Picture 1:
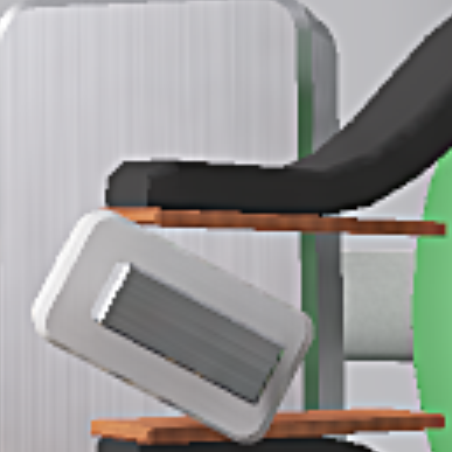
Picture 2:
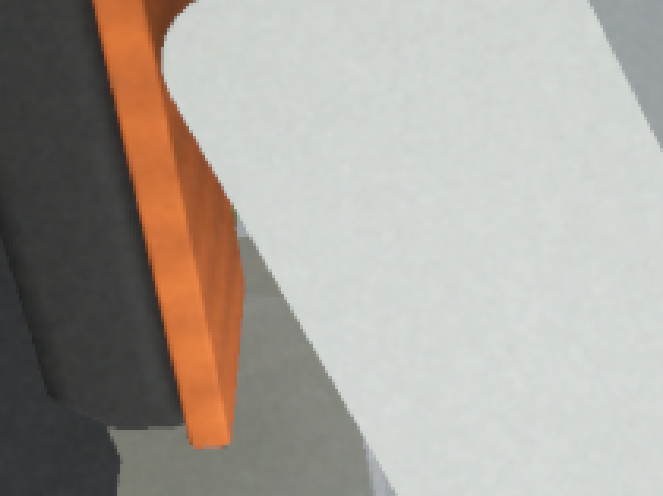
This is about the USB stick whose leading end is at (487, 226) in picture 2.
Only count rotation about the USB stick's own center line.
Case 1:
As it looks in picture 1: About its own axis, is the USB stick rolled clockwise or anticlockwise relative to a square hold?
Clockwise
